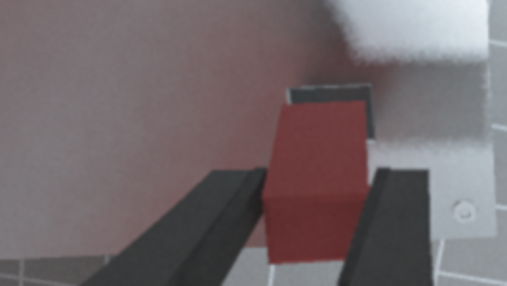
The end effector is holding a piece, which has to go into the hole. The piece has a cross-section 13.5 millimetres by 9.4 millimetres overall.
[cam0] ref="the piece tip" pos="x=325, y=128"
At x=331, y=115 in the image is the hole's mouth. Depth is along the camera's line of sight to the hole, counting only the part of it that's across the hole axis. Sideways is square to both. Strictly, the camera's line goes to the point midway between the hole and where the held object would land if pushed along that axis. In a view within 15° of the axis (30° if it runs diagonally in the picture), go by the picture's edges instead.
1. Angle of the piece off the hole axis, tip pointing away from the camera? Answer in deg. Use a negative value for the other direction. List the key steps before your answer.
If it were straight, the piece would be seen about 19° from end-on
It's seen about 17° from end-on
Its tail end leans 19 - 17 = 2° nearer to the camera, so its tip points further from the camera
Answer: 2
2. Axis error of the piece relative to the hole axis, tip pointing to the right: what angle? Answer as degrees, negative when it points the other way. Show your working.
Tip at x=325, y=128
30 mm back along its center line: x=321, y=188
If it were straight, that would be at x=298, y=190
The difference has a component of 20.5 px to the right
At about 7.13 px/mm, that's 20.5 / 7.13 = 2.9 mm
Its tail end leans asin(2.9 / 30) = 6° that way, so its tip points to the left
Answer: -6
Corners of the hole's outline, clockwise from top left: x=288, y=89, x=369, y=86, x=374, y=140, x=294, y=144
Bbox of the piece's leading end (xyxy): [287, 104, 361, 152]
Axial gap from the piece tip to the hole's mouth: 8.1 mm
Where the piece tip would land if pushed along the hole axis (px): x=331, y=114
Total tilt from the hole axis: 6 degrees
